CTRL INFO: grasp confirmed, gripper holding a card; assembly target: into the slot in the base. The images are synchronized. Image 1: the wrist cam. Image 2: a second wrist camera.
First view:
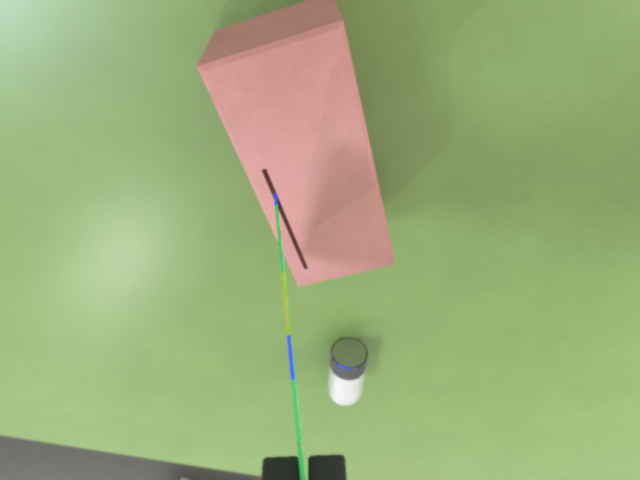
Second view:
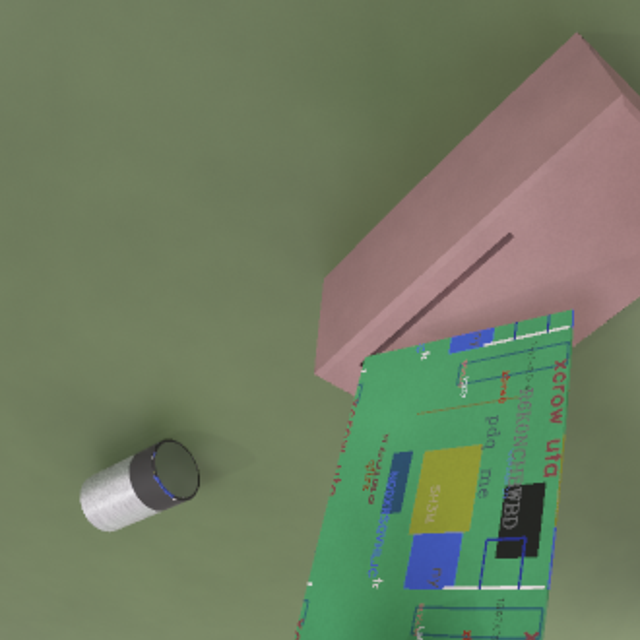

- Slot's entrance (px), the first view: (287, 224)
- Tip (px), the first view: (280, 238)
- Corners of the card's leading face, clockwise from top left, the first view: (273, 195), (276, 195), (284, 269), (282, 270)
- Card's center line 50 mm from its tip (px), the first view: (293, 376)
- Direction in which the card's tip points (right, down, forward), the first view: [-0.13, -0.85, 0.51]
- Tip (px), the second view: (461, 335)
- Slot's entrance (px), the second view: (431, 305)
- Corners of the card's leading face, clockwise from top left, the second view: (369, 355), (566, 310), (568, 312), (372, 357)
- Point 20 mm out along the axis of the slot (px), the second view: (435, 362)
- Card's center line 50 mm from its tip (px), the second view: (420, 555)
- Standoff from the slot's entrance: 17.9 mm
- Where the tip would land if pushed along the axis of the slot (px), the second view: (454, 284)
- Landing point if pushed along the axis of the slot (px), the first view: (280, 208)

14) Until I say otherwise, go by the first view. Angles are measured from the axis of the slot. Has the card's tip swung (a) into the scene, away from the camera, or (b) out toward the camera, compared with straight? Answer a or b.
b

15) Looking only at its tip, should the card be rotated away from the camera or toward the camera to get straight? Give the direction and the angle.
Away from the camera, 18°

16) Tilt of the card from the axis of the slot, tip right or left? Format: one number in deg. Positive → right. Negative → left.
-6

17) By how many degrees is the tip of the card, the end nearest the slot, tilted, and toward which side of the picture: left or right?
6° to the left

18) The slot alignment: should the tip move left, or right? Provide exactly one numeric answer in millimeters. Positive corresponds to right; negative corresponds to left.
2.7

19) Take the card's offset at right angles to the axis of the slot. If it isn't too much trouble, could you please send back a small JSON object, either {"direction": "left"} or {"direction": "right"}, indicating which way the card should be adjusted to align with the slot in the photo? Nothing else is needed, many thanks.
{"direction": "right"}

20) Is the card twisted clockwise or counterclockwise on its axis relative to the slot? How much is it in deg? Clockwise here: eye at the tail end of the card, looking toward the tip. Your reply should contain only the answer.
Clockwise, 15°

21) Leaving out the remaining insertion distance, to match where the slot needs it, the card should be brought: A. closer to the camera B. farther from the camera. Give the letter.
B

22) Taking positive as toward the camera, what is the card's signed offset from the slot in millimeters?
+7.9 mm

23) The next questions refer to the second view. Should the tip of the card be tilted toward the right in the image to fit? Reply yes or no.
no
